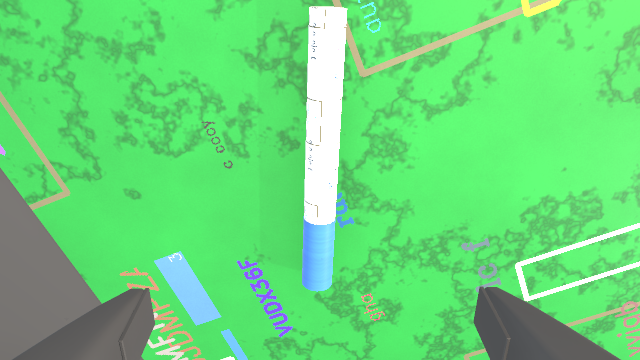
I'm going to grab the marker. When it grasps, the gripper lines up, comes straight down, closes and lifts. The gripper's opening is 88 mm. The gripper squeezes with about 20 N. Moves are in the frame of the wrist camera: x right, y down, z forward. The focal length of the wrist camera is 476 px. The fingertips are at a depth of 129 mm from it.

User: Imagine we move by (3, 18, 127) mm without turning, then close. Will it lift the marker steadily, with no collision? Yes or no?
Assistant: Yes

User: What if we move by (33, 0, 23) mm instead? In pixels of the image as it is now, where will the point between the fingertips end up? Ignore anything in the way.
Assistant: (420, 286)

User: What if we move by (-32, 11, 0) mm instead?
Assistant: (196, 346)

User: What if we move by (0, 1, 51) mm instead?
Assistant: (316, 273)
